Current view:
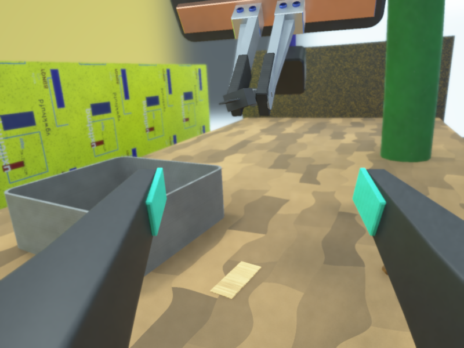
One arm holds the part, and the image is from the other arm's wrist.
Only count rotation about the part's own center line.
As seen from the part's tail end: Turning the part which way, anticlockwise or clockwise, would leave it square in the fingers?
Anticlockwise
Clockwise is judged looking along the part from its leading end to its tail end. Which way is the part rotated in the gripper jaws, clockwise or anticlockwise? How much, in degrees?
17° anticlockwise
